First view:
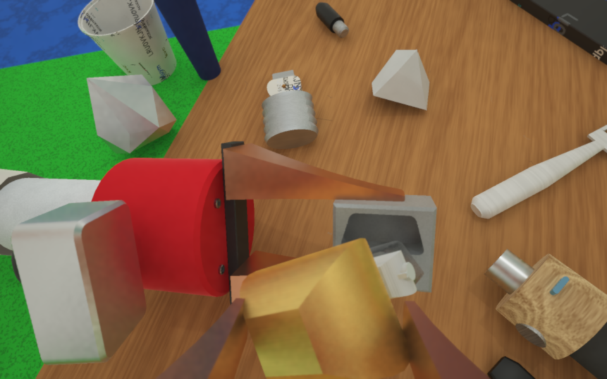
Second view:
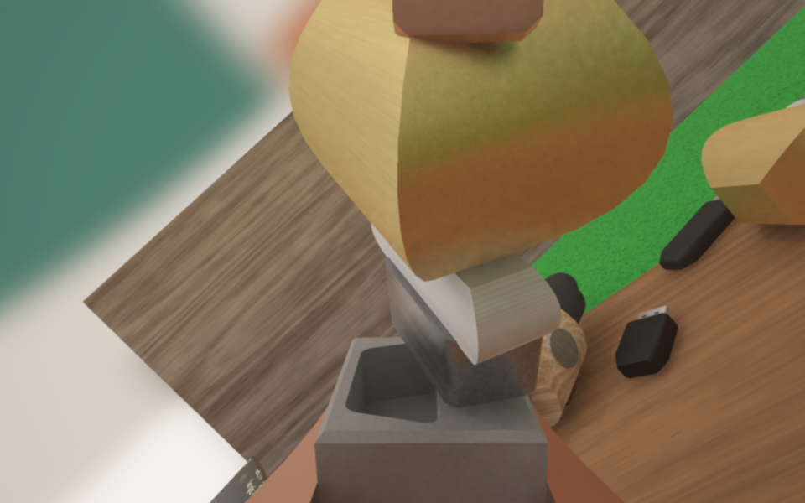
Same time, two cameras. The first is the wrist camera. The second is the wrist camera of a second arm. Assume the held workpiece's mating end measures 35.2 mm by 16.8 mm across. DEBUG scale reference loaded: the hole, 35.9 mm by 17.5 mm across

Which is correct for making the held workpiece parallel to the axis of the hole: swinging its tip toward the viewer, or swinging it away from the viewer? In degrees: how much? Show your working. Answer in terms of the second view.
If it were straight, the held workpiece would be seen about 66° from end-on
It's seen about 44° from end-on
Its tail end leans 66 - 44 = 22° toward the viewer, so its tip points away from the viewer
Answer: Toward, 22°
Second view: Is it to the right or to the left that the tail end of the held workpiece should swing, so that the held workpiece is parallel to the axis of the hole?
Right
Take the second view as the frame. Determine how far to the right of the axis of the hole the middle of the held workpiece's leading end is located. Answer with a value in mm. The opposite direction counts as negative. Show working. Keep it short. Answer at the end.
Tip at (452, 348), hole at (395, 375)
Gap along the axis ≈ 5.8 mm
Pushed straight in, it lands at (452, 374)
Its miss has a component of 57.6 px to the right
Scale that way ≈ 4.78 px/mm
Offset = 57.6 / 4.78 = 12.1 mm
Answer: 12.1
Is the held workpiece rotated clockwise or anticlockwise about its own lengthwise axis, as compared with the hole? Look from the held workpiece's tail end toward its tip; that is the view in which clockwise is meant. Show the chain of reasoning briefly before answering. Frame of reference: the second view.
Across its tip, its midline runs from (417, 362) to (485, 335)
Matched to the hole, that would run from (413, 349) to (491, 347)
So it's rolled about 26° anticlockwise
Answer: Anticlockwise
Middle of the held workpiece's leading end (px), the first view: (380, 264)
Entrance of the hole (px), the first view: (381, 233)
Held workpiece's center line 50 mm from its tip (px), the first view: (317, 315)
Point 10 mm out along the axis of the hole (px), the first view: (381, 241)
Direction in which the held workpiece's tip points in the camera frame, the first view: [0.57, -0.15, 0.81]
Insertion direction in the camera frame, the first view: [0.22, -0.20, 0.95]
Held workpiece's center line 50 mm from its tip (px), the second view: (448, 106)
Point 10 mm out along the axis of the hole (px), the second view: (393, 330)
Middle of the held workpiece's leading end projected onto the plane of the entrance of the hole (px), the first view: (380, 259)
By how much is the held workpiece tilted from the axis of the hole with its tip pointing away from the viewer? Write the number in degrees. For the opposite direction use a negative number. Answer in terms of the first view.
1
